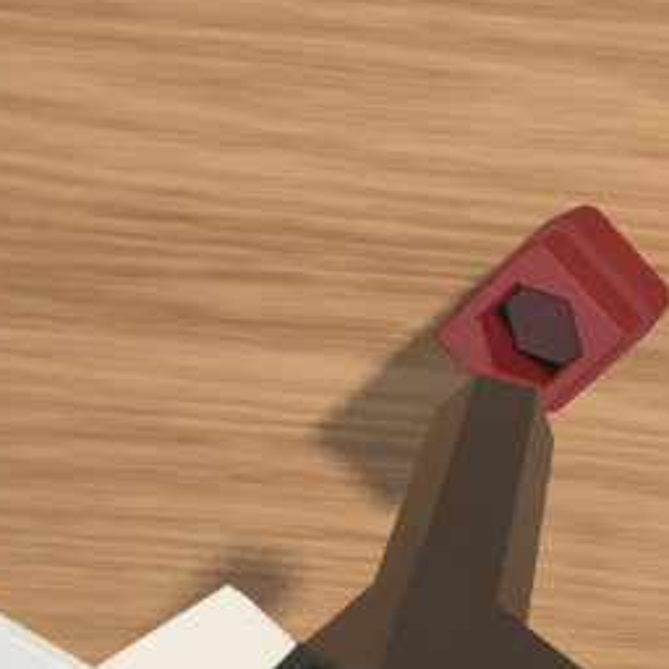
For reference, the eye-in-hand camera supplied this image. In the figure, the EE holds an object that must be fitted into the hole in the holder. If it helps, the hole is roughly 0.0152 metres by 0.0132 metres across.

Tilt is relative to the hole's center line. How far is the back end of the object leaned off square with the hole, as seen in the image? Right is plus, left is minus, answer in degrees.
7.5°
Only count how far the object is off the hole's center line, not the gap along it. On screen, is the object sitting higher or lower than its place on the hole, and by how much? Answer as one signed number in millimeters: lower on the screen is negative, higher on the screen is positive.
-5 mm
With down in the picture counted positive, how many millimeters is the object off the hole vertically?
5 mm
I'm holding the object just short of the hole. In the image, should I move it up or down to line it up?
up
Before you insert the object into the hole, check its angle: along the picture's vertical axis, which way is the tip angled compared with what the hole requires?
Up
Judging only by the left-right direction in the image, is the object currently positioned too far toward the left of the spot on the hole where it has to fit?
No
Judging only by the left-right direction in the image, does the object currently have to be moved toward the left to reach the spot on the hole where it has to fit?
Yes
